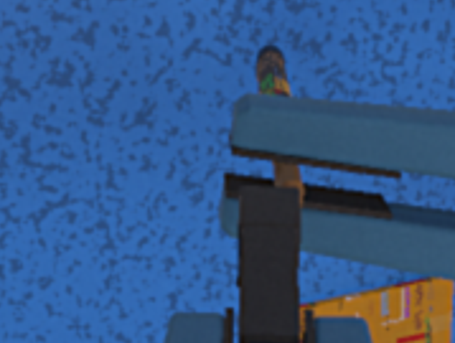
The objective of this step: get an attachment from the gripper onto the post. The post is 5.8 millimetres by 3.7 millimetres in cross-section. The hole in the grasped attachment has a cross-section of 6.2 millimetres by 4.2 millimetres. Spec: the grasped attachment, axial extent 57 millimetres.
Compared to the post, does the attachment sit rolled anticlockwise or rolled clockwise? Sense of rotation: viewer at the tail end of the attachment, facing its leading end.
Anticlockwise
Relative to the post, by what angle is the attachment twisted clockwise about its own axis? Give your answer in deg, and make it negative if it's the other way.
-7
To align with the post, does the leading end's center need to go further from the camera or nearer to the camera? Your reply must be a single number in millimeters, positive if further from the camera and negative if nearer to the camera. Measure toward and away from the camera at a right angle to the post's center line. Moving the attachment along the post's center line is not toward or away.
-1.6
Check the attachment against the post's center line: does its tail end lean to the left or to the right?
Left
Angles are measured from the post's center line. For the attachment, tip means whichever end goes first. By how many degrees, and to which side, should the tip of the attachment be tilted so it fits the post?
3° to the left
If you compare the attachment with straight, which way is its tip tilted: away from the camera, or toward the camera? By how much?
Toward the camera, 8 degrees
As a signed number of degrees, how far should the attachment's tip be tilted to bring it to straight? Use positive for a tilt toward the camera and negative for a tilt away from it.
-8°
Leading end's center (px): (268, 218)
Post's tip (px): (290, 199)
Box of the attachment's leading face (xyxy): [238, 184, 299, 252]
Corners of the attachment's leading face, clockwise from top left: (239, 184), (299, 186), (296, 252), (238, 250)
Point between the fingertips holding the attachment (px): (268, 342)
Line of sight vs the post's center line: 18°
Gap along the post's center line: 3.3 mm
